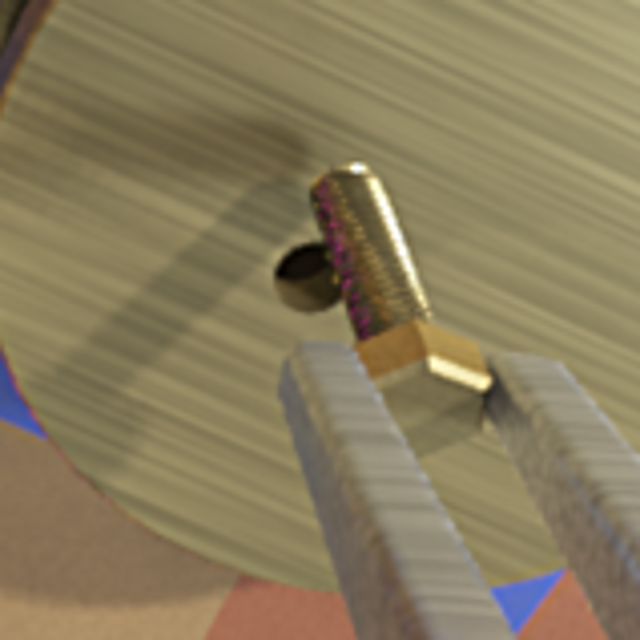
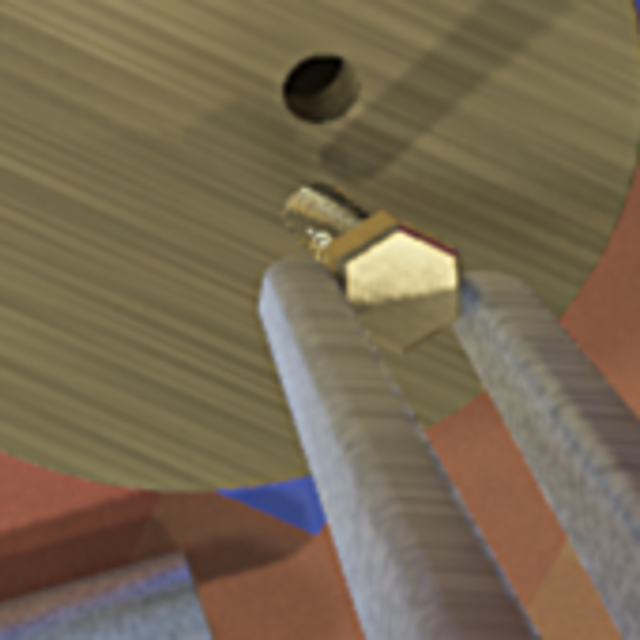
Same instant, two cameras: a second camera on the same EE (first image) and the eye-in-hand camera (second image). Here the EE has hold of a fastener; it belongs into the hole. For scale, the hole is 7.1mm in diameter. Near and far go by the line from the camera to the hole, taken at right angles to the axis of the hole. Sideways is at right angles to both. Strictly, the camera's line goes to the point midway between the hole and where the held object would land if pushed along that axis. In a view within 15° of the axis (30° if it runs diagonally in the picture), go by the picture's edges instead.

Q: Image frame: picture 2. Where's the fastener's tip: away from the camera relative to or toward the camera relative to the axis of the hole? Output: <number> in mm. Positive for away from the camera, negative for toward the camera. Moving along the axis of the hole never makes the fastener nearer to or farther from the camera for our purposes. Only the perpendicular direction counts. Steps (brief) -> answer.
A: Picture 2: tip at [316, 212], hole at [321, 89]
Picture 1: tip at [343, 190], hole at [313, 277]
Let g be the gap along the axis, d the offset away from picture 2's camera, and s the offset to the right in picture 2
s ≈ -5.8 mm
In picture 2 it looks 9.6 mm out along the axis: 0.47 g + 0.88 d + 0.03 s = 9.6
In picture 1 it looks -5.5 mm out along the axis: 0.51 g - 0.86 d + 0.04 s = -5.5
Solving: g = 4.4 mm, d = 8.7 mm
Answer: 8.7
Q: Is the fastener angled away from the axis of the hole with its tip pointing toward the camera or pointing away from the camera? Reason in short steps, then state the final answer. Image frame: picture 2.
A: Tip at [316, 212]
20 mm back along its center line: [379, 270]
If it were straight, that would be at [377, 327]
The difference has a component of 45.9 px toward the camera
At about 10.64 px/mm, that's 45.9 / 10.64 = 4.3 mm
Its back end leans asin(4.3 / 20) = 12° that way, so its tip points away from the camera
Answer: away
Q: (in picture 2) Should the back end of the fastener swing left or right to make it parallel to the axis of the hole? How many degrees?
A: 7 degrees left
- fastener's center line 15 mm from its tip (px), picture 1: [387, 313]
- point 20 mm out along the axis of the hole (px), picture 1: [374, 396]
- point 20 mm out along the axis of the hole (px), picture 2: [382, 189]
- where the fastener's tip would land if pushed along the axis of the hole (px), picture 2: [304, 190]
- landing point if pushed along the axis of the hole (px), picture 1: [330, 168]
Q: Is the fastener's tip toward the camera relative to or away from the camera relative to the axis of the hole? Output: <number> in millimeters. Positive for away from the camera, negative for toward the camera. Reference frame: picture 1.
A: -8.8
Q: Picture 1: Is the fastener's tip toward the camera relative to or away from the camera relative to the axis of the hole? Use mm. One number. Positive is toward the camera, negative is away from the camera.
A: 8.8
